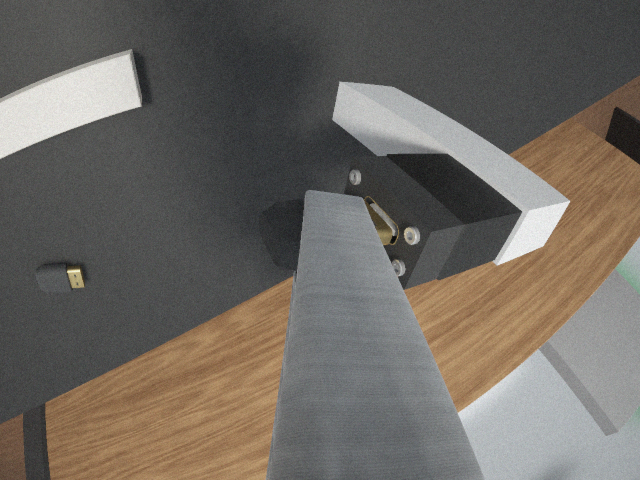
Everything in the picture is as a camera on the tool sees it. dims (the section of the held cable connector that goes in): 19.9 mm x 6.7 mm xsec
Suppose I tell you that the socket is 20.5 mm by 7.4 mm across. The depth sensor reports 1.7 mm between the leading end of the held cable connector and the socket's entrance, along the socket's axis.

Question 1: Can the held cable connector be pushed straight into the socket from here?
Yes. It's lined up and straight, so push it straight in.
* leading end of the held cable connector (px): (375, 221)
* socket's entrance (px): (379, 219)
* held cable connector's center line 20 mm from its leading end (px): (323, 229)
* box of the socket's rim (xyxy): [361, 194, 400, 246]
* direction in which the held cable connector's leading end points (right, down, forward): [0.90, -0.16, 0.41]
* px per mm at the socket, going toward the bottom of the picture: 2.9
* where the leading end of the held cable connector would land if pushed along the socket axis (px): (379, 220)
